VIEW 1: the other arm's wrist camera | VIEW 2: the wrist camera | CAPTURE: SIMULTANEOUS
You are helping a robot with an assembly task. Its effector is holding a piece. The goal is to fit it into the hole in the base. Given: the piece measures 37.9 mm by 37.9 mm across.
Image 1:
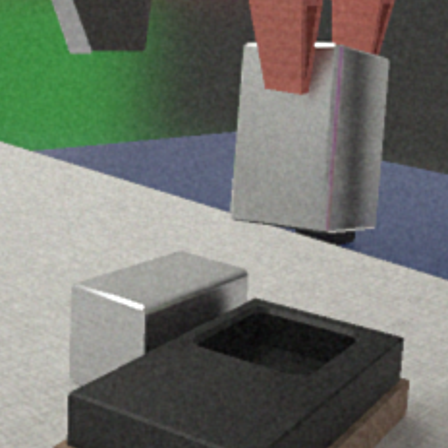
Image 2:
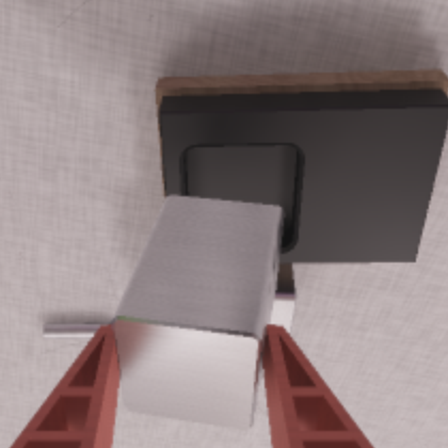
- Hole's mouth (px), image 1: (278, 337)
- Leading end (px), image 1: (304, 224)
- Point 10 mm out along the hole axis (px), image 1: (280, 310)
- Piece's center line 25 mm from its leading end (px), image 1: (310, 150)
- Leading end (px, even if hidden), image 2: (222, 249)
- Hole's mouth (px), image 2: (241, 202)
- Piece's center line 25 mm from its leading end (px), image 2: (208, 297)
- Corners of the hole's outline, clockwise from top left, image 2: (182, 149), (301, 146), (293, 250), (188, 251)
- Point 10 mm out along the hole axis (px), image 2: (241, 215)
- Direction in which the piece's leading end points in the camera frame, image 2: [0.20, -0.71, 0.67]
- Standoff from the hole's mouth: 40 mm
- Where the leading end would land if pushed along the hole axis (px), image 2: (224, 194)
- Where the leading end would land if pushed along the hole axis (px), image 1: (296, 334)

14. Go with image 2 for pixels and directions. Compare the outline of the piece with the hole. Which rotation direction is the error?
Clockwise

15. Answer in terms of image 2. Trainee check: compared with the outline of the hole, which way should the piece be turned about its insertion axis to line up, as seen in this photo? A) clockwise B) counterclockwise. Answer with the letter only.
B

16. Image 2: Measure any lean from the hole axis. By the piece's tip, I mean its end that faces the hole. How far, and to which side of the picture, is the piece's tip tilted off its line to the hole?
8.6° to the right

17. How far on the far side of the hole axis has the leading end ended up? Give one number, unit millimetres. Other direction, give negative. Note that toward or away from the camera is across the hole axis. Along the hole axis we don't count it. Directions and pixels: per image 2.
-3

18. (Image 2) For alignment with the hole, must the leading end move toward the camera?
No

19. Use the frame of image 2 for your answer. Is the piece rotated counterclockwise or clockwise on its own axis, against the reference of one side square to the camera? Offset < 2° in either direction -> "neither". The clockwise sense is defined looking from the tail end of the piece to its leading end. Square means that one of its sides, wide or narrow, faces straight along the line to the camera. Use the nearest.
Counterclockwise

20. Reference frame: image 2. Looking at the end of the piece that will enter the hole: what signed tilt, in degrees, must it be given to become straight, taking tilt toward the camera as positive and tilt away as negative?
-4.0°
